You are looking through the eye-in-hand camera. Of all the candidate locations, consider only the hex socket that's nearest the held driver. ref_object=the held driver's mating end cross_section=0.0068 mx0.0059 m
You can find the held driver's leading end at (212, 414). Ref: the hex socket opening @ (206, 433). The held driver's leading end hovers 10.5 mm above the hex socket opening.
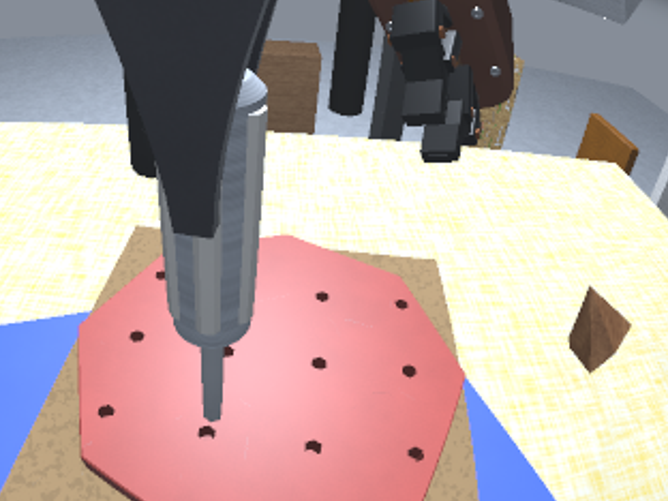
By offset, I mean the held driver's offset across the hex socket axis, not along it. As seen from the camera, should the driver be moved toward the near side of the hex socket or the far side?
near
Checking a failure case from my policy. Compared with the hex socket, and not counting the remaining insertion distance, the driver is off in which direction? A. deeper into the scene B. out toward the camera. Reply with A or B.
A
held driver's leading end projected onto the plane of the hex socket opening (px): (212, 428)
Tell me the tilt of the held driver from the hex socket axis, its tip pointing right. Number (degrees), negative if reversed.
0
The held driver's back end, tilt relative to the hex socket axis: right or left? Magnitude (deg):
0 degrees
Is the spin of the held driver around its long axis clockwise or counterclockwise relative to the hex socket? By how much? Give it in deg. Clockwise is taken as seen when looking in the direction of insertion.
Unclear from this view: probably between 30 degrees clockwise and 2 degrees counterclockwise. I'd look again from closer, or from another side.
